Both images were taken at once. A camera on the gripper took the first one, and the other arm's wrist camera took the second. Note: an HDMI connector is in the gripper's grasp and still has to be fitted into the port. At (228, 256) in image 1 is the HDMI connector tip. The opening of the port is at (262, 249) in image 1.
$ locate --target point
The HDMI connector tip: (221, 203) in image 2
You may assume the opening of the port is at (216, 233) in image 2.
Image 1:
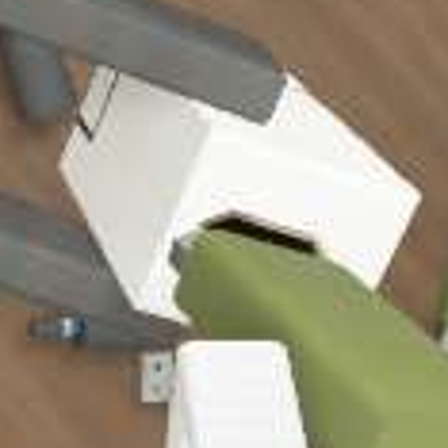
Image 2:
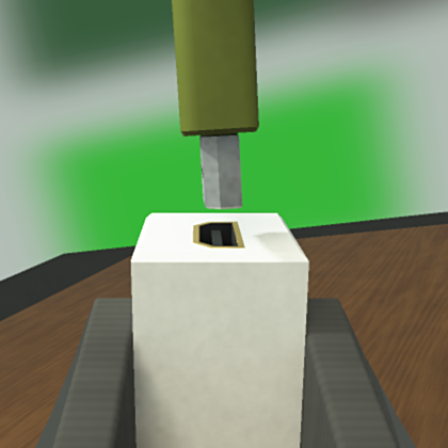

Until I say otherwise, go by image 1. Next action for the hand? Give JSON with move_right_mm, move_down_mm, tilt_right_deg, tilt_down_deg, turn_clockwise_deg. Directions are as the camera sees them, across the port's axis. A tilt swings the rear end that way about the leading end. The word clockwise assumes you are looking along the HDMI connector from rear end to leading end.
{"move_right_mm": 5.5, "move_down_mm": 1.7, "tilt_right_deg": -5, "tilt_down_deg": 2, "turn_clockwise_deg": 1}
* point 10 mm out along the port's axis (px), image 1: (289, 284)
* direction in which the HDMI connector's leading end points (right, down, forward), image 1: [-0.21, -0.37, 0.91]
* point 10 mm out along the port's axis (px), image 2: (217, 164)
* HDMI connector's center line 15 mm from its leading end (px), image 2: (214, 86)
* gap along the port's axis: 5.6 mm
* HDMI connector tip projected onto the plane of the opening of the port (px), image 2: (220, 243)
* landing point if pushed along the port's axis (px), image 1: (215, 237)
